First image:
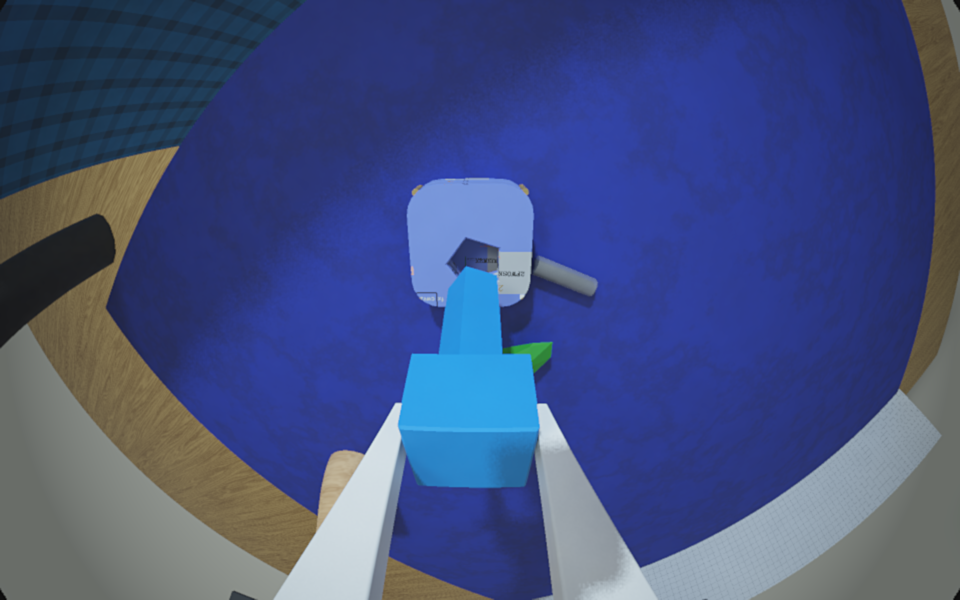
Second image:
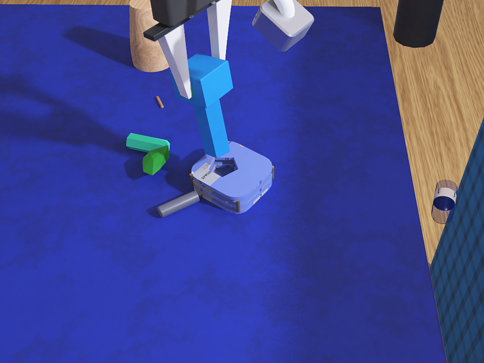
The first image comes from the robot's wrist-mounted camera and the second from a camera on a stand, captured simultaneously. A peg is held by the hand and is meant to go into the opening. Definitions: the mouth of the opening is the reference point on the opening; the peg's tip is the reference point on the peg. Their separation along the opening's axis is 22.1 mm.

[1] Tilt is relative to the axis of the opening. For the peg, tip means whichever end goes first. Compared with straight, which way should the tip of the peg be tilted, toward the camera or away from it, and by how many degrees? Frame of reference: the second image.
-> Away from the camera, 6°

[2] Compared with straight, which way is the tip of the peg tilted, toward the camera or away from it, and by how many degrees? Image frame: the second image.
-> Toward the camera, 6°

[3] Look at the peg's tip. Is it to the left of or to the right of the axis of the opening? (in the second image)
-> left

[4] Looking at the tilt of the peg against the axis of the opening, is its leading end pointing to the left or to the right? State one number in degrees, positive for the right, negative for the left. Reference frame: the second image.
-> 6

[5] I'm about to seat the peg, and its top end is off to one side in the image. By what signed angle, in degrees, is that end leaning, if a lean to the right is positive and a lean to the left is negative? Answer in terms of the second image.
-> -6°

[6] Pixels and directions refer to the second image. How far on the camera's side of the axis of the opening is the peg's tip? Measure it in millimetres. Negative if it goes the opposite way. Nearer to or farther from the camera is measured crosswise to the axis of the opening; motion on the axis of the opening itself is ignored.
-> -4.7

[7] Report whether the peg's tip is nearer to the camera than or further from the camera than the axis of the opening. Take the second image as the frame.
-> further
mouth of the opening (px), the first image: [475, 264]
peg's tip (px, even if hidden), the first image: [474, 287]
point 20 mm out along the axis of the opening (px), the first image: [475, 276]
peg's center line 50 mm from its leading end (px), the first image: [473, 341]
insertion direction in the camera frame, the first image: [0.00, -0.45, 0.89]
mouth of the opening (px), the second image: [223, 165]
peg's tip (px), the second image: [217, 150]
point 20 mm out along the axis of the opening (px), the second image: [222, 154]
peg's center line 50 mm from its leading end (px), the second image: [210, 117]
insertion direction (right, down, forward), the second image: [0.04, 0.70, 0.72]
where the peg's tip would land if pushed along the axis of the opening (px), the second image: [219, 163]
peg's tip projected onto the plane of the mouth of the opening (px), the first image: [475, 274]

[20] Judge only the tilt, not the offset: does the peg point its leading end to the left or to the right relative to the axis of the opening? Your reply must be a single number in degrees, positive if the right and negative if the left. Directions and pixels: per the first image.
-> 0

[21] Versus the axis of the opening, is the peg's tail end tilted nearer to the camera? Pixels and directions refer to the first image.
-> no

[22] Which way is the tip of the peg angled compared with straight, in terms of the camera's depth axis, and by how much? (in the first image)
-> Toward the camera, 9°
